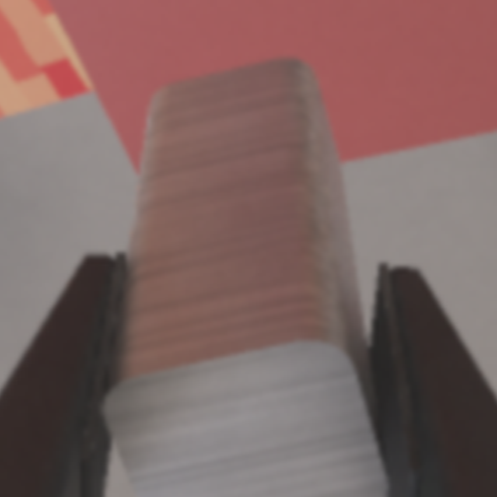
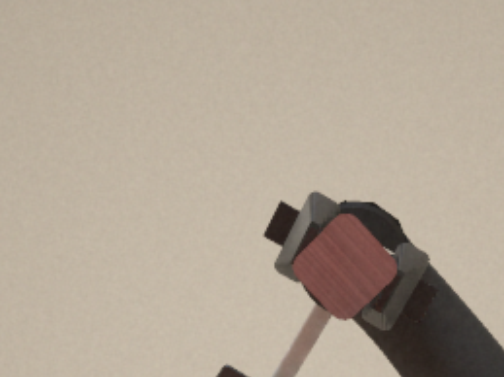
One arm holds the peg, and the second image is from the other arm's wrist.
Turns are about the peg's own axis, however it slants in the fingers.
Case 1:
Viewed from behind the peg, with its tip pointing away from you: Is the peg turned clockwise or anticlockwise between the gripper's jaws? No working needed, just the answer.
anticlockwise
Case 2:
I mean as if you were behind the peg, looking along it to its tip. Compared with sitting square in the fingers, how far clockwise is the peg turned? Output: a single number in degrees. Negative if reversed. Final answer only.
-18
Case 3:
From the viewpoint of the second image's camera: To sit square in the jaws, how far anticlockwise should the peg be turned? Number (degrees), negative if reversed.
+18
